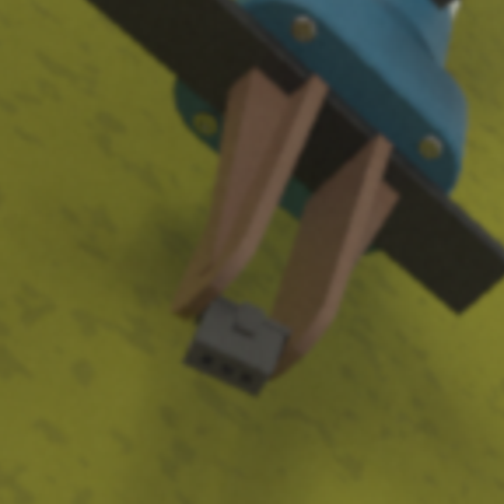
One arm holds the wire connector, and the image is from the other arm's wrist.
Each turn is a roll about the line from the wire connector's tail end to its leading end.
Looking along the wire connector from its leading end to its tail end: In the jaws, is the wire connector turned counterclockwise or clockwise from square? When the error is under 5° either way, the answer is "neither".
Counterclockwise
